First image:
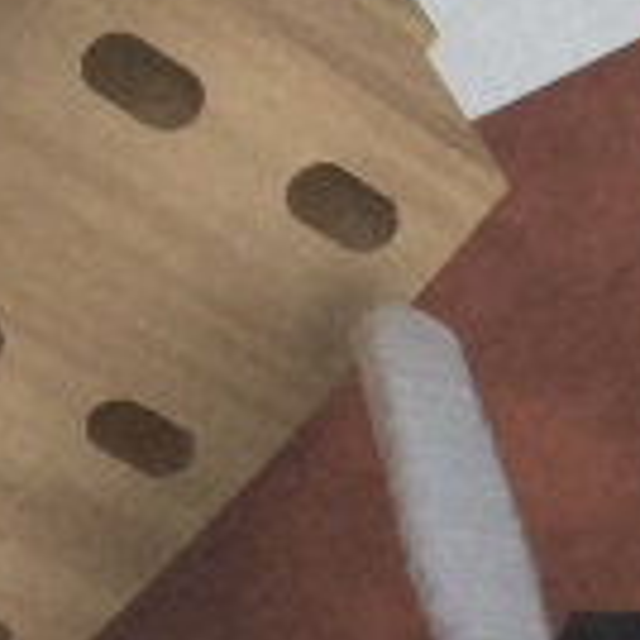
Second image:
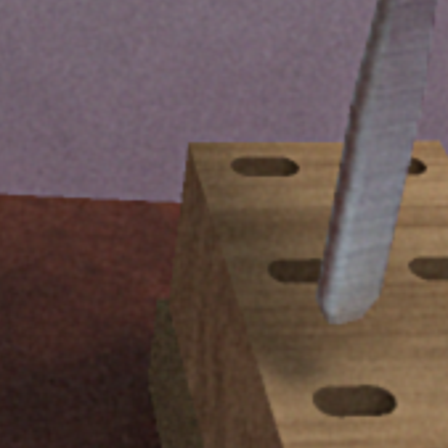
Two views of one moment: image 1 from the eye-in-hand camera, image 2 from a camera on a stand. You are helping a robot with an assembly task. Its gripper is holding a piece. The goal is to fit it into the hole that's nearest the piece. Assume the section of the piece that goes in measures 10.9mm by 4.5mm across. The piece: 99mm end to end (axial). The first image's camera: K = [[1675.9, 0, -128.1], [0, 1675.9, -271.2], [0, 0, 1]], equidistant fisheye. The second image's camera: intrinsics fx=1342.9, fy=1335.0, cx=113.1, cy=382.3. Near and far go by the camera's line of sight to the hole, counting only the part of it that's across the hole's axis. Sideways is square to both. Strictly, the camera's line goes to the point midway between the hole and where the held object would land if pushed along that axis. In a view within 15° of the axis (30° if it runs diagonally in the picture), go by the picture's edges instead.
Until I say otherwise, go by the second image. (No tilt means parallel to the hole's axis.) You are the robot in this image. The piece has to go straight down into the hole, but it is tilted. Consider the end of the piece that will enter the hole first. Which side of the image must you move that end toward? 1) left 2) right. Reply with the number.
1

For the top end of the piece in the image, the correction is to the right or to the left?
right

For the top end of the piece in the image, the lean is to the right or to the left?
left

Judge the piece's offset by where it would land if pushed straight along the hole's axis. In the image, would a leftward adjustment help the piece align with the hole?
No

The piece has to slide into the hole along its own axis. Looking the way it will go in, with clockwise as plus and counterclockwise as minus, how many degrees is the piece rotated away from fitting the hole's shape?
-19°

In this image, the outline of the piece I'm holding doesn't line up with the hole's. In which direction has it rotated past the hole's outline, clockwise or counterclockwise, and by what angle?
Counterclockwise, 19°.

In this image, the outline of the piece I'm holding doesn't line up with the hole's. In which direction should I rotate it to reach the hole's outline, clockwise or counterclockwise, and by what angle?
Clockwise, 19°.

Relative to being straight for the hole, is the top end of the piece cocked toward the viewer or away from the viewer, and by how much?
Away from the viewer, 3°

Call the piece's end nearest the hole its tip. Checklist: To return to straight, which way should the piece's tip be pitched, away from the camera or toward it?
The tip should be pitched 3° away from the camera.
